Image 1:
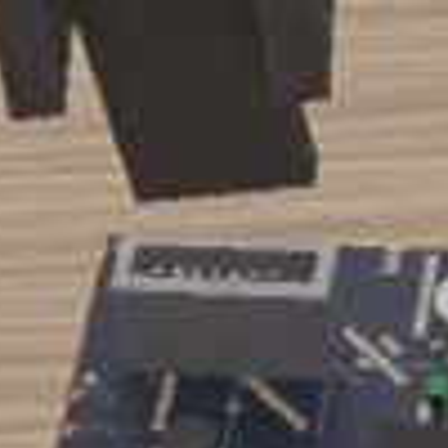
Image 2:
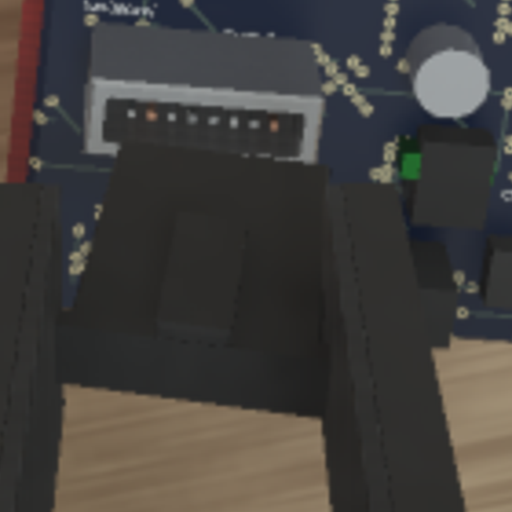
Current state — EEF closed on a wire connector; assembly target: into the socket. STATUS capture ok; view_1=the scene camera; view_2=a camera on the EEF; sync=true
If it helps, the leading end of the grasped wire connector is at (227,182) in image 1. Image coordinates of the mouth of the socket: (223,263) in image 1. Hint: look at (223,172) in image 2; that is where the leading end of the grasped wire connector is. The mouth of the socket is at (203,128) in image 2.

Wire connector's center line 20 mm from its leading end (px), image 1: (179,31)
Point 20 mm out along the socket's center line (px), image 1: (203,116)
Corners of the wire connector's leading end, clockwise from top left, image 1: (140,176), (320,159), (315,189), (135,206)
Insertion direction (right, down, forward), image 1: [0.05, 0.60, 0.80]
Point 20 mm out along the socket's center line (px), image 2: (213,251)
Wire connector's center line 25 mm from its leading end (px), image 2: (193,348)
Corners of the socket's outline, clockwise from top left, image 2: (105,97), (306,113), (300,158), (100,142)
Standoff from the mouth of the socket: 0.010 m
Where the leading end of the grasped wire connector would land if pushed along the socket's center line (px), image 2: (217,116)
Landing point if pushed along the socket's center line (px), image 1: (237,254)
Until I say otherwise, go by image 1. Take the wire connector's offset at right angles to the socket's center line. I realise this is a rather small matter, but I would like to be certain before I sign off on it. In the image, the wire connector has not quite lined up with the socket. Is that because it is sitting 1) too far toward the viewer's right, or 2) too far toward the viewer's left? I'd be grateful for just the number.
1
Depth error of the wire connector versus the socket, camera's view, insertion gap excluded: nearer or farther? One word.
farther
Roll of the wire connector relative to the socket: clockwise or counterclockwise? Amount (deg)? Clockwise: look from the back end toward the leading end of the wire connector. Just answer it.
Counterclockwise, 2°
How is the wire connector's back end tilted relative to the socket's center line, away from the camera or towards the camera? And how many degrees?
Away, 2°
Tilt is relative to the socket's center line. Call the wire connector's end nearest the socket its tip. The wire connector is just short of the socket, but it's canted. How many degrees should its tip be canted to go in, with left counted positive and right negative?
+8°
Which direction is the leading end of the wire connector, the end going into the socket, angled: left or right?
right
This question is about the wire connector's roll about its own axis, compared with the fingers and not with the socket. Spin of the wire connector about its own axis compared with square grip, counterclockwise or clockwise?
Clockwise
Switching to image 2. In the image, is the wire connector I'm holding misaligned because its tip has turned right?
Yes
